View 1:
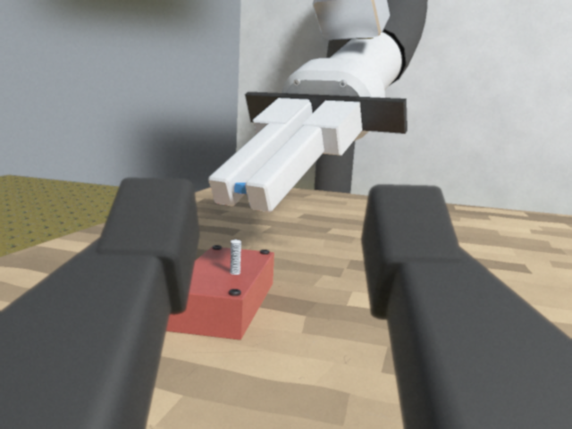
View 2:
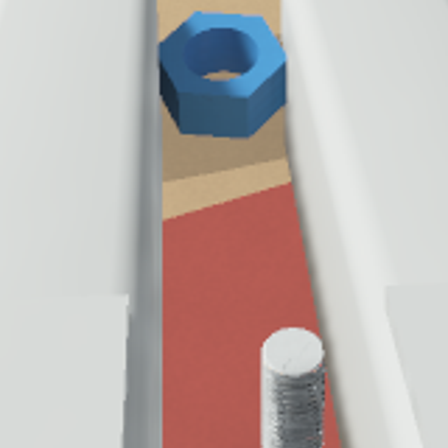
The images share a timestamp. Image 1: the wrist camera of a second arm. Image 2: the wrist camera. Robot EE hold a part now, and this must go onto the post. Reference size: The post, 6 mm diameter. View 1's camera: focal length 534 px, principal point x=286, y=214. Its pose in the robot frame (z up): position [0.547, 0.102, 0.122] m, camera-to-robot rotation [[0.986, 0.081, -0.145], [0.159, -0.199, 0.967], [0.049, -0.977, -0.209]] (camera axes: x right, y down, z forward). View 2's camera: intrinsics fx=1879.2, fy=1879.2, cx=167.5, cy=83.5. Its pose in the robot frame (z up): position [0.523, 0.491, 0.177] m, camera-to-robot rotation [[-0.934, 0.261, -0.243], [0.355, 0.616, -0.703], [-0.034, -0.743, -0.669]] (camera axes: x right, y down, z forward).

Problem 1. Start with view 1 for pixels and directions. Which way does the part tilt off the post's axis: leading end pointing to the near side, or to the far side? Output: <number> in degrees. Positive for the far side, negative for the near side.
-1
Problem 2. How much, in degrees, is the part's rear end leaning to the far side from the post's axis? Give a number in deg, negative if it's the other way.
1
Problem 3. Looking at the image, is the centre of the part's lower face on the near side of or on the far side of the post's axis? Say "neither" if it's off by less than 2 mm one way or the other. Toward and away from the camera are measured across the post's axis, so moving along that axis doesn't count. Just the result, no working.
near side
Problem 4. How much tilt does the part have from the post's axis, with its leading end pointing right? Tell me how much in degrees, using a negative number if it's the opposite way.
-2
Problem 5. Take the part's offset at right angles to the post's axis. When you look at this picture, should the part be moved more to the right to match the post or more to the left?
left
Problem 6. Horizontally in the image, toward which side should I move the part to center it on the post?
The left.
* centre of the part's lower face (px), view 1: x=243, y=192
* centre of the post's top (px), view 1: x=235, y=241
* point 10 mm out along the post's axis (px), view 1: x=236, y=224
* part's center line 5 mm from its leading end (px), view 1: x=244, y=183
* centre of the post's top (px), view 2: x=294, y=350
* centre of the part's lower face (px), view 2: x=222, y=97
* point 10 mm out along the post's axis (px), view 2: x=295, y=277
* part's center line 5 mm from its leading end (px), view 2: x=220, y=54
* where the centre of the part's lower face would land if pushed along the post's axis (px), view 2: x=227, y=328
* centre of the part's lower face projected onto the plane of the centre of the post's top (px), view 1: x=241, y=244
